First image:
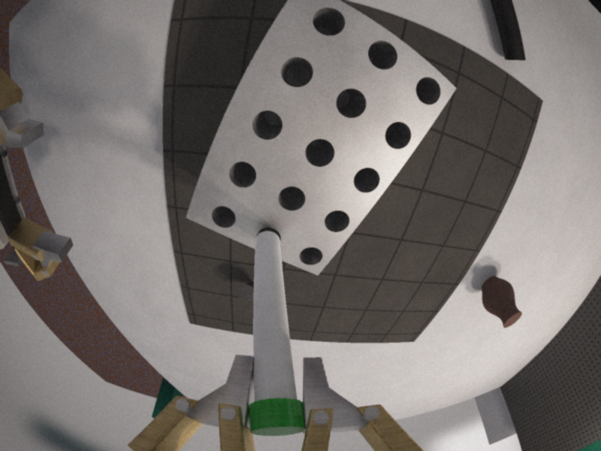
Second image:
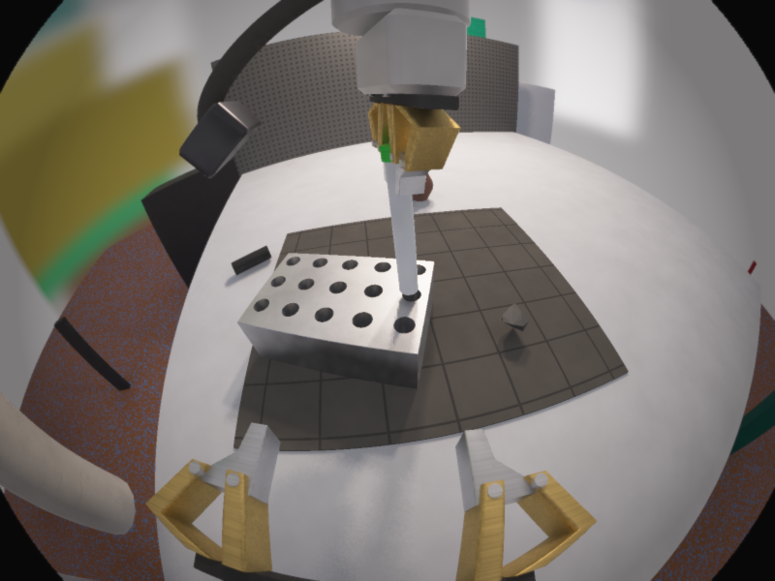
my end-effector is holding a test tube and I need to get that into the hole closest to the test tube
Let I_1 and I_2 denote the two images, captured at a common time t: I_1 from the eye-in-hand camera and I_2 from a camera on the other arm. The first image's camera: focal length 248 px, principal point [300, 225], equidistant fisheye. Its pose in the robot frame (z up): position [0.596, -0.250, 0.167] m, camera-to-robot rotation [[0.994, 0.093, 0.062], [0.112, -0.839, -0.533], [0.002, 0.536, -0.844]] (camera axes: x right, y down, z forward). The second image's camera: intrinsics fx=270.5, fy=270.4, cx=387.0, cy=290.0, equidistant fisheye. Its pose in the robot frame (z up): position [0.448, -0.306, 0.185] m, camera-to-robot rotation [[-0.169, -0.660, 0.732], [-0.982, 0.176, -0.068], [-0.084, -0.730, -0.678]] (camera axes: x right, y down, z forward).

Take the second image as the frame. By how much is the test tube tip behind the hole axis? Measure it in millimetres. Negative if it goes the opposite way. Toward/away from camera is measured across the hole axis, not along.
-0.6
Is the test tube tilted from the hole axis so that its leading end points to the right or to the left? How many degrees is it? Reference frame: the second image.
2.0 deg right
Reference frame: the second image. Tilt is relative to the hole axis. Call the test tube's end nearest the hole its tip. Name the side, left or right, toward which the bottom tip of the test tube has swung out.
right
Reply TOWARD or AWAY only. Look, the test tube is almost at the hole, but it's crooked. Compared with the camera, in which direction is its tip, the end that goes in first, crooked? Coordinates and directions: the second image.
TOWARD
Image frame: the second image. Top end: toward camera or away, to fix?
toward
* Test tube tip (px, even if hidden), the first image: [267, 240]
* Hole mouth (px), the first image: [268, 237]
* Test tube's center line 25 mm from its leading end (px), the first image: [268, 269]
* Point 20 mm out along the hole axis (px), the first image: [264, 259]
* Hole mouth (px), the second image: [411, 294]
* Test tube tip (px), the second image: [408, 289]
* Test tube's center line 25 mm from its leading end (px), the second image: [406, 259]
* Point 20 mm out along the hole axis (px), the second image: [411, 273]
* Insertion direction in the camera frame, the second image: [0.08, 0.73, 0.68]
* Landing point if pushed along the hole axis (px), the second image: [409, 295]
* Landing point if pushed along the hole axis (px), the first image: [268, 234]
